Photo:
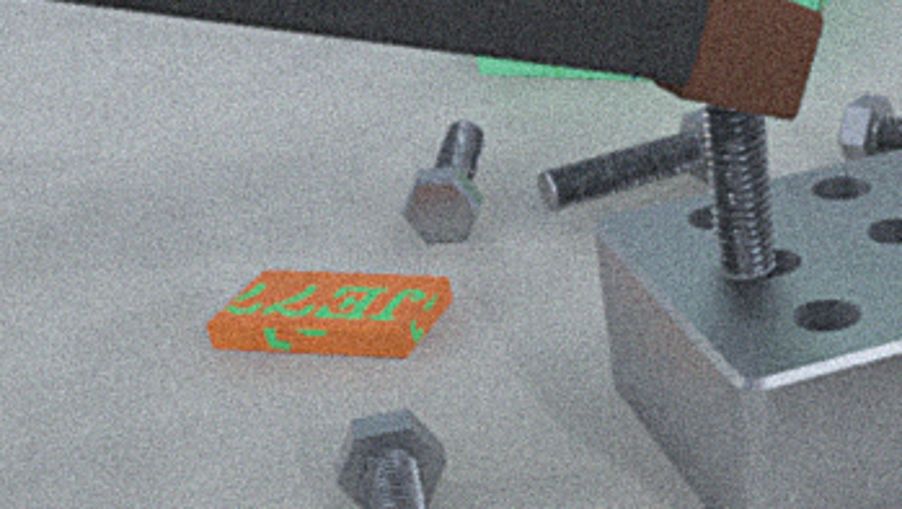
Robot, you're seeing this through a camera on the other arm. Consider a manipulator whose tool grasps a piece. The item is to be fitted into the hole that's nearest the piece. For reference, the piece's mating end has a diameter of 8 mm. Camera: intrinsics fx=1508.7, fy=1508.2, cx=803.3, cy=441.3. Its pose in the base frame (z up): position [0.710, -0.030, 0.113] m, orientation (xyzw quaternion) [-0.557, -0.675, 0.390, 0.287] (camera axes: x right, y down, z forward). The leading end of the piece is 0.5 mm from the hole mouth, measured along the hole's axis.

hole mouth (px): [768, 262]
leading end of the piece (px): [746, 266]
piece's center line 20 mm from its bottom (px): [735, 121]
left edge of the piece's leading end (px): [717, 268]
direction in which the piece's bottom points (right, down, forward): [0.05, 0.85, 0.53]
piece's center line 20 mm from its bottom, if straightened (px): [735, 121]
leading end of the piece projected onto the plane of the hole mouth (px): [746, 270]
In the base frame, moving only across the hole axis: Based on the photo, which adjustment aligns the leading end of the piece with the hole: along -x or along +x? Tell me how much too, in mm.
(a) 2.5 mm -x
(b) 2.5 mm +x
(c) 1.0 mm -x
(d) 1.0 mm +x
a
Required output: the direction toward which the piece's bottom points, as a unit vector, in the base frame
[0.00, 0.00, -1.00]
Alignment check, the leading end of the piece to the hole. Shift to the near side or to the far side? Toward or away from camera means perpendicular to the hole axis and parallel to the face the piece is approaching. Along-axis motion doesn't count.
far side
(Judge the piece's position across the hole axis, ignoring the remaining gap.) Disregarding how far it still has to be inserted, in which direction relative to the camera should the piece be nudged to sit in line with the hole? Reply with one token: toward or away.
away
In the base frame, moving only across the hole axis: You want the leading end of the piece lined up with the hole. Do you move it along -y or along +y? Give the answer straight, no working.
+y
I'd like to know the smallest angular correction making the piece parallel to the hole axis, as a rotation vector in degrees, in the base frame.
[0, 0, 0]
